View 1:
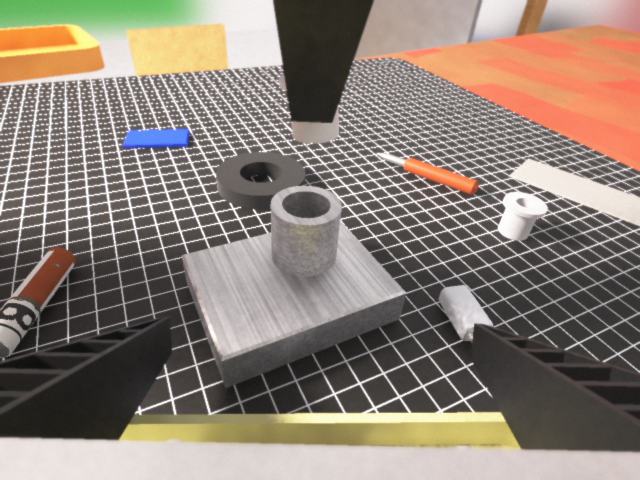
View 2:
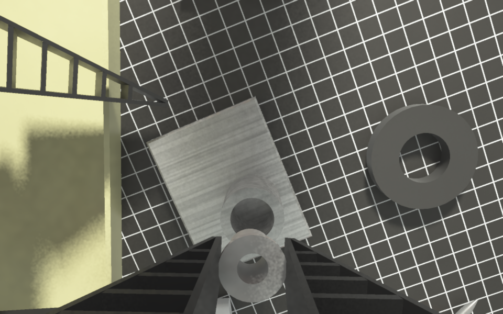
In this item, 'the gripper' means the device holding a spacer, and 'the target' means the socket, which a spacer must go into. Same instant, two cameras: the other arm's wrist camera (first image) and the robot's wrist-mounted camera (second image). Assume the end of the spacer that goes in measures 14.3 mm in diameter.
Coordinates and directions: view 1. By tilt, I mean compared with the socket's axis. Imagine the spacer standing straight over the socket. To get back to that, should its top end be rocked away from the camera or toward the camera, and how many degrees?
Toward the camera, 3 degrees.
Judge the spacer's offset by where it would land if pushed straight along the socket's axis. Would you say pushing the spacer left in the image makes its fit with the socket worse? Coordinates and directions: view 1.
No
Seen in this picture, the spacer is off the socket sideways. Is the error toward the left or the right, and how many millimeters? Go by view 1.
Toward the right, 2 mm
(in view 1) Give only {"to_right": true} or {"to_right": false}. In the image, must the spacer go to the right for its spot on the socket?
{"to_right": false}
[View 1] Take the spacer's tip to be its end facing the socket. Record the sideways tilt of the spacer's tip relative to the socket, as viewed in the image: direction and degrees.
Right, 6°
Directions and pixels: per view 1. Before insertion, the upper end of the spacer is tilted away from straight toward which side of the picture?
Left
